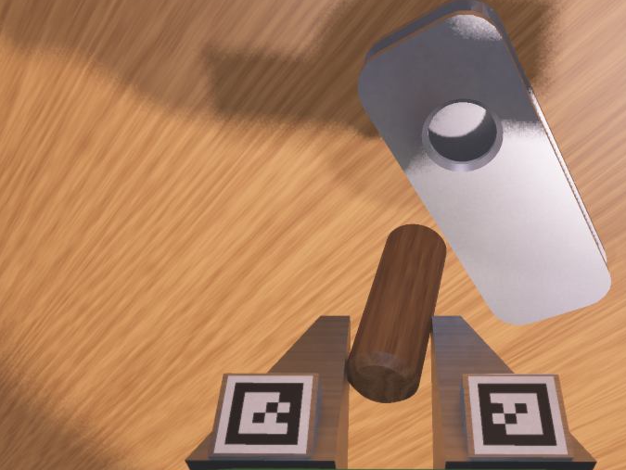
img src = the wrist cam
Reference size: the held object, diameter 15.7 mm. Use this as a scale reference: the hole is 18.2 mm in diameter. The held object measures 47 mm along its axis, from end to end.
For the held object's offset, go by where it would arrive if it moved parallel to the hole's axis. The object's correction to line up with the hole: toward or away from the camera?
Toward
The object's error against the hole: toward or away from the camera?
Away
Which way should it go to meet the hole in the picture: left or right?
Right
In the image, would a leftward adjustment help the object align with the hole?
No
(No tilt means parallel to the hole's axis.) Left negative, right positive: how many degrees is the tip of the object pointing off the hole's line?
5°
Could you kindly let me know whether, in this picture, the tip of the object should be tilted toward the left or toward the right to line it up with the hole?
The tip should be tilted toward the left.
